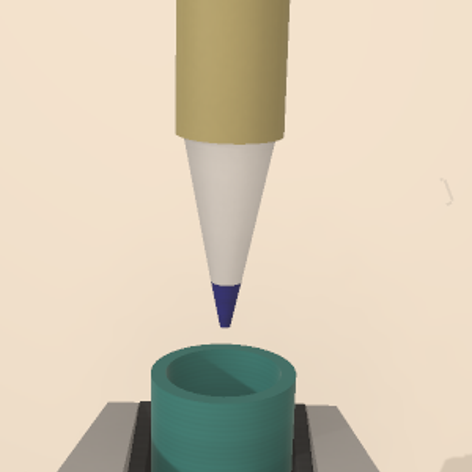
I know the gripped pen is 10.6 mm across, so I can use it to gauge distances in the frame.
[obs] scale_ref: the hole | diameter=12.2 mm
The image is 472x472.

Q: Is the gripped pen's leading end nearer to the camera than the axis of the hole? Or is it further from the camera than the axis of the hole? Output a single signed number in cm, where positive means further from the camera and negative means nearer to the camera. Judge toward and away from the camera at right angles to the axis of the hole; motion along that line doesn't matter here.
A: 0.0
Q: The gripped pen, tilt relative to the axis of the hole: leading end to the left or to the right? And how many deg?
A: 0°
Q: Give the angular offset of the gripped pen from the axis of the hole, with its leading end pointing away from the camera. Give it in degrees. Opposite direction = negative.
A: 0
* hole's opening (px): [223, 371]
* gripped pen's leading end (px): [225, 326]
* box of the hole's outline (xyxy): [165, 349, 281, 396]
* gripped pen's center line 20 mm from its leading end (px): [229, 135]
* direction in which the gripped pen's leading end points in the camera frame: [-0.04, 0.95, 0.31]
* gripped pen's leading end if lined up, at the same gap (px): [225, 326]
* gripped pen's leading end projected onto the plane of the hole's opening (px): [223, 371]
